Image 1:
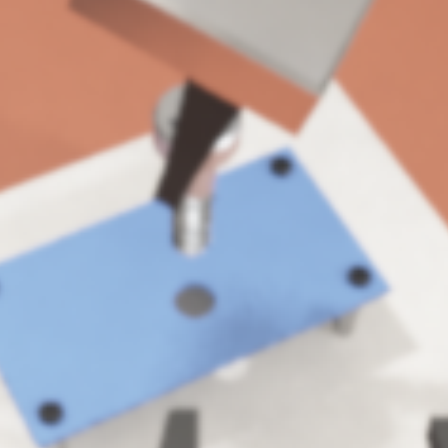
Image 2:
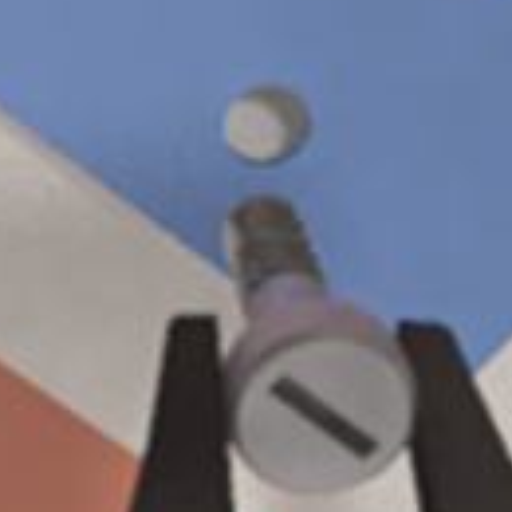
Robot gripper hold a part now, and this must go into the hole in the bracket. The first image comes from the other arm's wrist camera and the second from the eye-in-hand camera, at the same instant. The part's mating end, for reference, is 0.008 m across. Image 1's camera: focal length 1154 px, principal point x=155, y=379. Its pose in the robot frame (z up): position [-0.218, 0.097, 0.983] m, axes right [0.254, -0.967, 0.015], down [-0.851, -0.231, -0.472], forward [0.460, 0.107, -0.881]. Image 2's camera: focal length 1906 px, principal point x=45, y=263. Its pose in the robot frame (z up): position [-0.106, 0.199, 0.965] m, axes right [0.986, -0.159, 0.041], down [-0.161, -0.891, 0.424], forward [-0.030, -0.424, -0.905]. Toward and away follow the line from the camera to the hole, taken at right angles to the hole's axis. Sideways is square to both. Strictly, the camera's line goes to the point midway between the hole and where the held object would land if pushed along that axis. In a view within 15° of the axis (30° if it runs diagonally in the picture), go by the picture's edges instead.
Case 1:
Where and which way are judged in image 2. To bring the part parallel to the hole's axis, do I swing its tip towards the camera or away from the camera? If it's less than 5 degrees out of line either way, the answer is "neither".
neither
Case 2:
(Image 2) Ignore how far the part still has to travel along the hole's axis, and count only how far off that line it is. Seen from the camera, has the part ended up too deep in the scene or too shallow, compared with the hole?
Too shallow
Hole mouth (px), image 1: x=194, y=300
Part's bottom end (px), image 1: x=190, y=239
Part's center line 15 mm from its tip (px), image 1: x=192, y=192
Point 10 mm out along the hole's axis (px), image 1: x=196, y=274
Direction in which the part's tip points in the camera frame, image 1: [-0.01, 0.47, 0.89]
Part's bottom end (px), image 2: x=262, y=229
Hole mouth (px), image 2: x=267, y=125
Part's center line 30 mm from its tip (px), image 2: x=311, y=378
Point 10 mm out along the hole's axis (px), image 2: x=281, y=159
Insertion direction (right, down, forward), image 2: [-0.04, -0.42, 0.90]
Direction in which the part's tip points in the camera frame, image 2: [-0.03, -0.42, 0.91]
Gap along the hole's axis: 29 mm
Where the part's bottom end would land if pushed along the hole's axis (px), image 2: x=224, y=123
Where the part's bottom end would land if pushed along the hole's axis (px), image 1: x=184, y=316
